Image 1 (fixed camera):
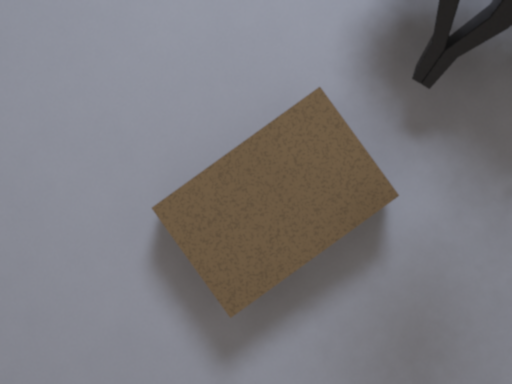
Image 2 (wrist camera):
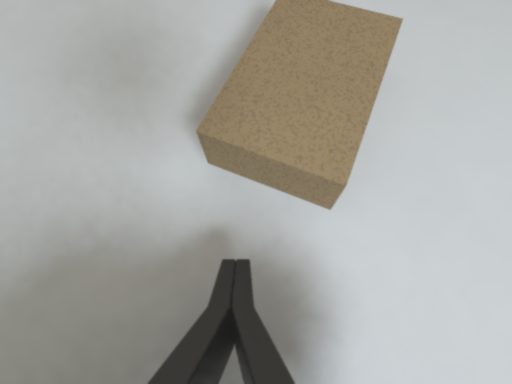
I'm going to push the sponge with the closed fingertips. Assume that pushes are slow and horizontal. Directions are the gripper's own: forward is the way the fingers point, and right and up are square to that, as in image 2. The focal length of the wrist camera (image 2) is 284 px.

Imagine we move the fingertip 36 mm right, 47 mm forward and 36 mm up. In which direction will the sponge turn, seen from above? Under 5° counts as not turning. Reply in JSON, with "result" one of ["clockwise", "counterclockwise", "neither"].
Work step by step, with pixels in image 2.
The push goes from (237, 280) to (318, 146).
In image 2, it goes mostly up.
The center of mass is at (304, 91). Projected to the push's height, it's at (305, 87).
The push's line passes right of the center of mass.
Pushing up, right of the center of mass, turns it counterclockwise.
Answer: {"result": "counterclockwise"}

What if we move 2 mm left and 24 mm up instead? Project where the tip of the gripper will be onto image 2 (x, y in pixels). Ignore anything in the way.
(228, 230)

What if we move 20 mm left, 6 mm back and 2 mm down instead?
(181, 295)
